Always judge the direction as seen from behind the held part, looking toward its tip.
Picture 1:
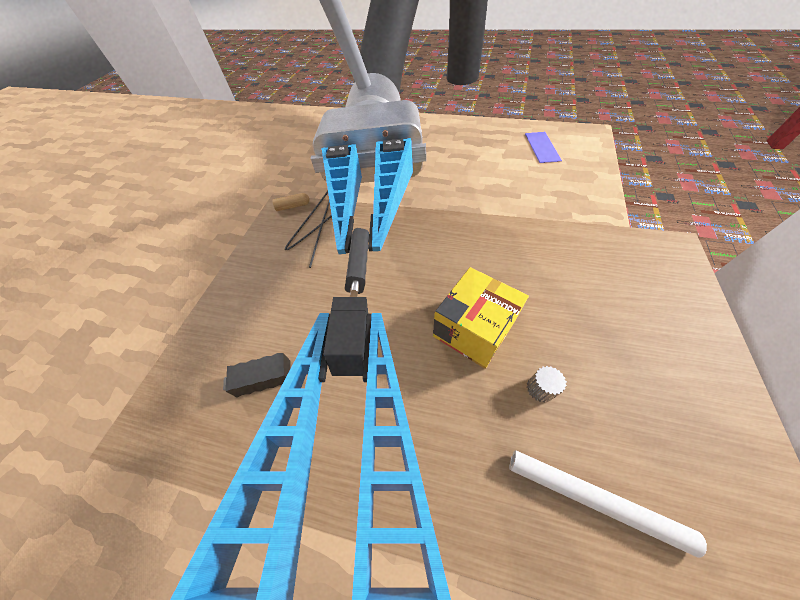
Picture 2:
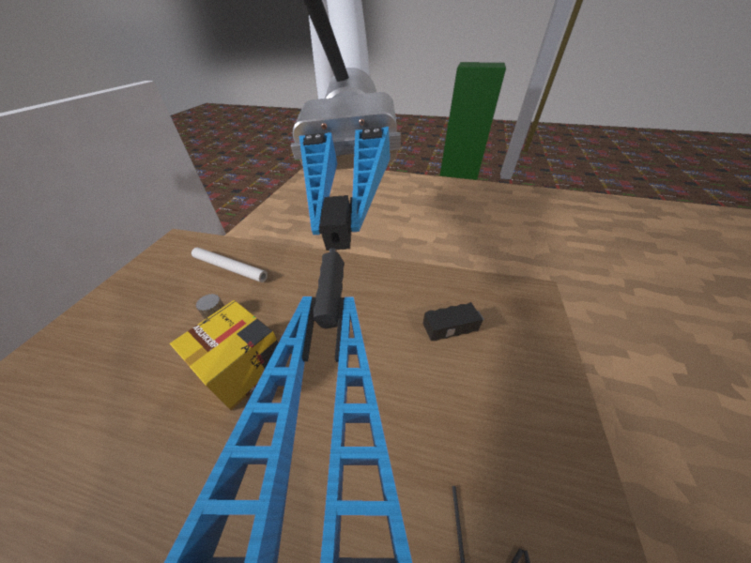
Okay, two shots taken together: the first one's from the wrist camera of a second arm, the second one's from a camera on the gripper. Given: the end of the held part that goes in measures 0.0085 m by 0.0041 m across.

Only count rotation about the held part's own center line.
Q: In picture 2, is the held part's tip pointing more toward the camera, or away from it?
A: Away
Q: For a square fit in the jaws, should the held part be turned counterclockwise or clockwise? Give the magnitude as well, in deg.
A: Clockwise, 19°
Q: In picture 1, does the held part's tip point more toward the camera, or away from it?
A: Toward
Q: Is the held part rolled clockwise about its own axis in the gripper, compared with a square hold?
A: No
